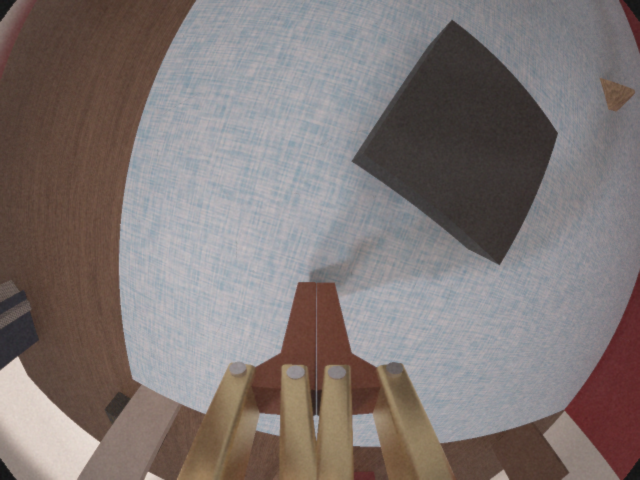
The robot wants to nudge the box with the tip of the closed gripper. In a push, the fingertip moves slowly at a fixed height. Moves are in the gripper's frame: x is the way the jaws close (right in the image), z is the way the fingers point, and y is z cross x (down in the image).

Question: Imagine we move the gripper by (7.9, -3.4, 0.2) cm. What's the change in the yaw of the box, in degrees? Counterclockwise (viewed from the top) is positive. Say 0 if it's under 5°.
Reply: 19

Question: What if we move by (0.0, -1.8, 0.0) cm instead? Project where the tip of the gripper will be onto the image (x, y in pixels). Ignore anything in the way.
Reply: (315, 258)

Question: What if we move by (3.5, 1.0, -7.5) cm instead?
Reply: (442, 445)

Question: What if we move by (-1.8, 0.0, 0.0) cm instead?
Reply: (277, 294)

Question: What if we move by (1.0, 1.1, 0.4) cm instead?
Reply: (336, 310)
